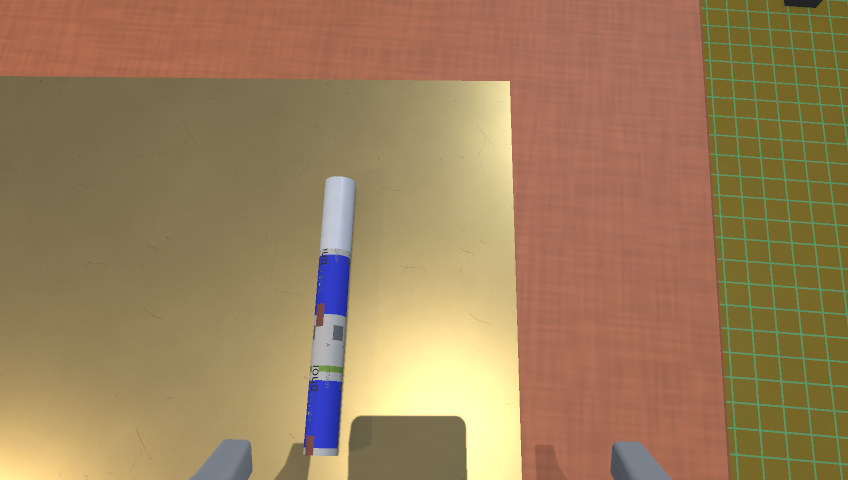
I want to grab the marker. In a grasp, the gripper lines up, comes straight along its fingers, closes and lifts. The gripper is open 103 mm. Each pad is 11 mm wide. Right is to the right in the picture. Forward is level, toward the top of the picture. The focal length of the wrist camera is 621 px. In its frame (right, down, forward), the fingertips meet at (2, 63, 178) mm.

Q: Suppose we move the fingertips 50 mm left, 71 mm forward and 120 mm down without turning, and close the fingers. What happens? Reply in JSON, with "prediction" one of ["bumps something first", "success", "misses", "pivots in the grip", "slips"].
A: {"prediction": "success"}

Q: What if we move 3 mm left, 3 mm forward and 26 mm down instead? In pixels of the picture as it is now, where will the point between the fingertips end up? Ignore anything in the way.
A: (421, 444)

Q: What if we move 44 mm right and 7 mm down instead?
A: (579, 457)

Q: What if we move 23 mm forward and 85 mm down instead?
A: (430, 396)

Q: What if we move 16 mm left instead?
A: (374, 458)

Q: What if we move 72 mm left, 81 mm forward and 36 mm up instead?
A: (166, 147)

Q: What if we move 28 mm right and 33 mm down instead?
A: (515, 455)
